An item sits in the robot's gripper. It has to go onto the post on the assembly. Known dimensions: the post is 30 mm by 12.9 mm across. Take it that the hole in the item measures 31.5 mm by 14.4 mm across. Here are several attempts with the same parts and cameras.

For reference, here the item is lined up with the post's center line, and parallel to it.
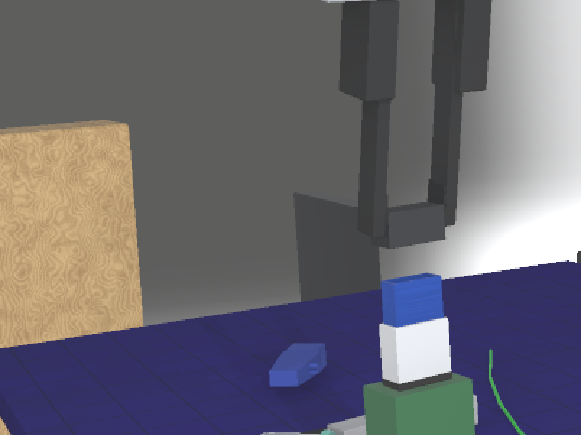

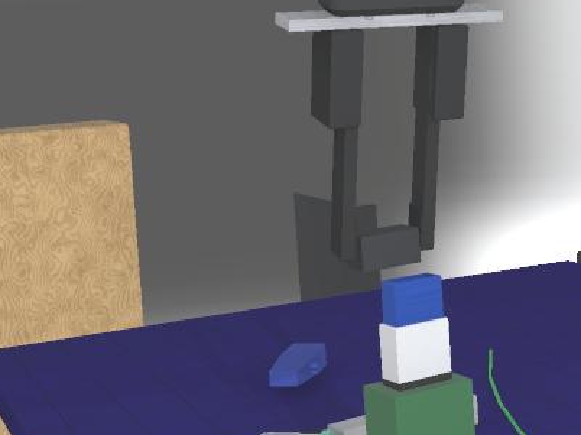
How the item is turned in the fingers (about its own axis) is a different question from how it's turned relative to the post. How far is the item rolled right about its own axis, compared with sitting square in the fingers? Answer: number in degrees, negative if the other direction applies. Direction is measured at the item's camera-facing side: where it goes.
+6
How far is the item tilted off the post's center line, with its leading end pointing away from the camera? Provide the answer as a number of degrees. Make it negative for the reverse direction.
+1
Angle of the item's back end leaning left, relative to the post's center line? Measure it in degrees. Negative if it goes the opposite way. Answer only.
+1
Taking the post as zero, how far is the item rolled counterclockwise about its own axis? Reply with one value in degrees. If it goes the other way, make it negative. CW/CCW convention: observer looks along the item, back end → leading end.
-3
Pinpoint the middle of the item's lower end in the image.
(384, 265)
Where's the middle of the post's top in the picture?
(411, 278)

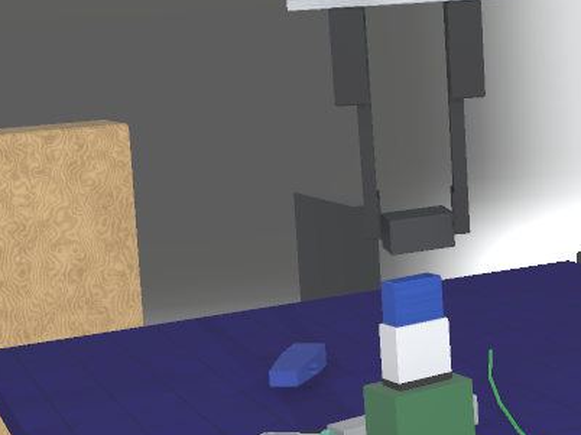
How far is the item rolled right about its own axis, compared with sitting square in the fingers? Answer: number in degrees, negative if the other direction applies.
+16
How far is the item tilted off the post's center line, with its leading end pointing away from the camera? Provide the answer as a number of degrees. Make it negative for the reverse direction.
+6
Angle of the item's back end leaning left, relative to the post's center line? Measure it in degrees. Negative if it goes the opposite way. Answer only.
0
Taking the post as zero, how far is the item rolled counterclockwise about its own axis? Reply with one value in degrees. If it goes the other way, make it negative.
-17
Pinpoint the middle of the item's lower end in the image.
(418, 246)
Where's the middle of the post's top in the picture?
(411, 278)

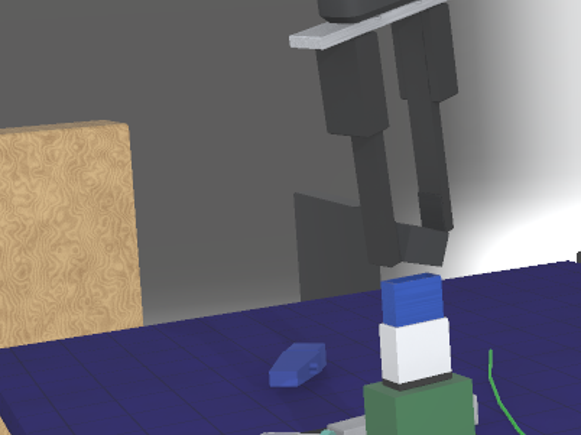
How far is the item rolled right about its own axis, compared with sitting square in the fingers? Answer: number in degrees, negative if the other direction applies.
-2
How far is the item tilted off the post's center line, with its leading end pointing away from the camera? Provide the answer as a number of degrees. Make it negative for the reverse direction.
-7
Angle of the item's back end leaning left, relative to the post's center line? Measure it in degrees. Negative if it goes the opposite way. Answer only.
-16
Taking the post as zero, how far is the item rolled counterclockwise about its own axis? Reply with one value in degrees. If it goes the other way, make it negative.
+20
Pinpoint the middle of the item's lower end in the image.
(409, 261)
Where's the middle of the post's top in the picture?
(411, 278)

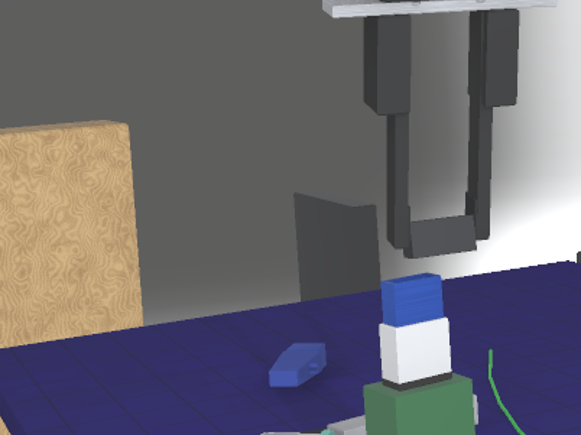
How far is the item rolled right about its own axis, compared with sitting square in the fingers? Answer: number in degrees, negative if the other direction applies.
0
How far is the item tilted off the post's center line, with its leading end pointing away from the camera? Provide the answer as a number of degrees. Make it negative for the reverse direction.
-7
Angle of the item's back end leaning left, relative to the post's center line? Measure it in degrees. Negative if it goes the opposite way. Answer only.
+3
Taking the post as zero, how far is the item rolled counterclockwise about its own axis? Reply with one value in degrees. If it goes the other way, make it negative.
-16
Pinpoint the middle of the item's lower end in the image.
(440, 254)
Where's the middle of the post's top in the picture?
(411, 278)

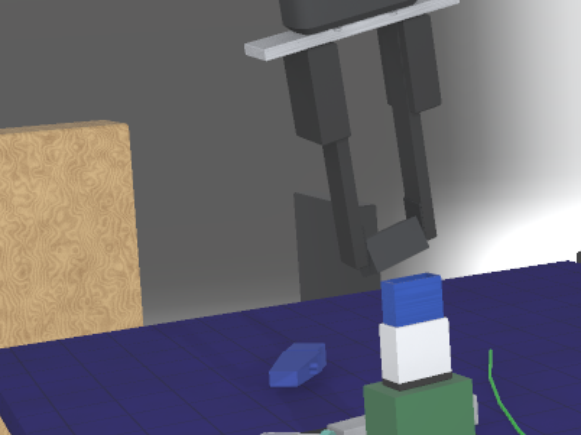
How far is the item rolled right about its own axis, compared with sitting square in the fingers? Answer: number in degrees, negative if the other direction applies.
+1
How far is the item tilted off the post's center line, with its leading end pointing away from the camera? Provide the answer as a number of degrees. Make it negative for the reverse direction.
-5
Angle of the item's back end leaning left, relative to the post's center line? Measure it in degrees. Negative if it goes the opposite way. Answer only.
+20
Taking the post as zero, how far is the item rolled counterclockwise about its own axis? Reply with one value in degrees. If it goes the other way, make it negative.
-1
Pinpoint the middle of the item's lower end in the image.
(396, 262)
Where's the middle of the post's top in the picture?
(411, 278)
